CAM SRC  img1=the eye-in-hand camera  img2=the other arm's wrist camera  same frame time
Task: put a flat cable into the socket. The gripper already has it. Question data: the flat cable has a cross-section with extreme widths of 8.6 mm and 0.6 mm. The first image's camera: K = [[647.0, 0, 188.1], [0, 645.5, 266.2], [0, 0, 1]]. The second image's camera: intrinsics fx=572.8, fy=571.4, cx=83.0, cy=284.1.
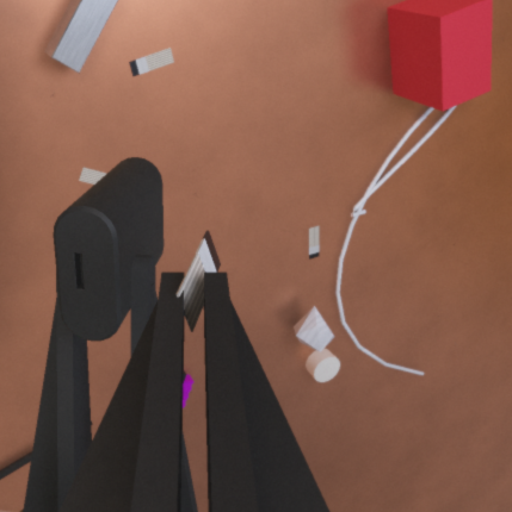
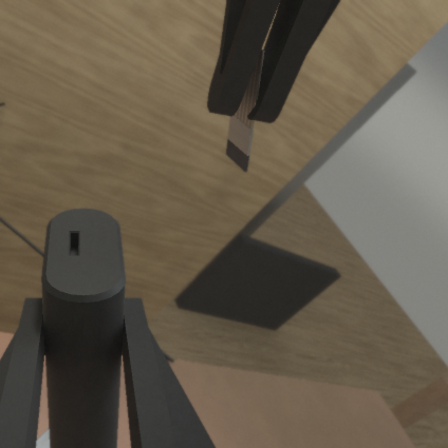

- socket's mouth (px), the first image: (78, 271)
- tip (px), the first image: (213, 247)
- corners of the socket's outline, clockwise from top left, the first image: (73, 253), (80, 254), (83, 289), (76, 289)
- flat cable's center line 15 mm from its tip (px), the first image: (198, 282)
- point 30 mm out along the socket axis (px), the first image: (31, 327)
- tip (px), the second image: (236, 162)
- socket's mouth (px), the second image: (74, 242)
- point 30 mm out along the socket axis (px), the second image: (72, 103)
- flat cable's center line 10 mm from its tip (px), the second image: (241, 121)
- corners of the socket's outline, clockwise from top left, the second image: (70, 231), (78, 231), (78, 254), (69, 254)
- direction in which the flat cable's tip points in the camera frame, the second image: [0.06, 0.75, 0.66]
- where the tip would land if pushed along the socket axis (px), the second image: (228, 212)
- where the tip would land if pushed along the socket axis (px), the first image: (221, 228)

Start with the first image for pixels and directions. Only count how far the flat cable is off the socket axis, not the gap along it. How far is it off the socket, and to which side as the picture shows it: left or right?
36.1 mm to the right

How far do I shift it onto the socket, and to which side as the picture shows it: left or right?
36.1 mm to the left

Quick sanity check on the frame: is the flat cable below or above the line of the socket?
Above

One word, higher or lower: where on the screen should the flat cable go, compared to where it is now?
lower

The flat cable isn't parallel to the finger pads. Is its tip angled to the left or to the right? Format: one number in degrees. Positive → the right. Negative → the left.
13

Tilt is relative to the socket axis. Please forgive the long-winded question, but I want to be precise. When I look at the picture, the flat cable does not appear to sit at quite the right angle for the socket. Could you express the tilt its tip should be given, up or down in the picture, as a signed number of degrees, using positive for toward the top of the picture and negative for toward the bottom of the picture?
-7°

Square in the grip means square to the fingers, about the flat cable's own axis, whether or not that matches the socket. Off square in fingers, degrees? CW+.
-19°

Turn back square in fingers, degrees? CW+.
+19°

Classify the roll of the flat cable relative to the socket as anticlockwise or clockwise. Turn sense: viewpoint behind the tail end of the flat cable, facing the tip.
anticlockwise

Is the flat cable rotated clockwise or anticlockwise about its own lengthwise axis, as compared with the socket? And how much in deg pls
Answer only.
anticlockwise, 18°

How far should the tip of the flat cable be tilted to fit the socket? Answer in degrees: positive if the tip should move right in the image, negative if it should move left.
-3°

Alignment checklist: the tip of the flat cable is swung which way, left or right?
right
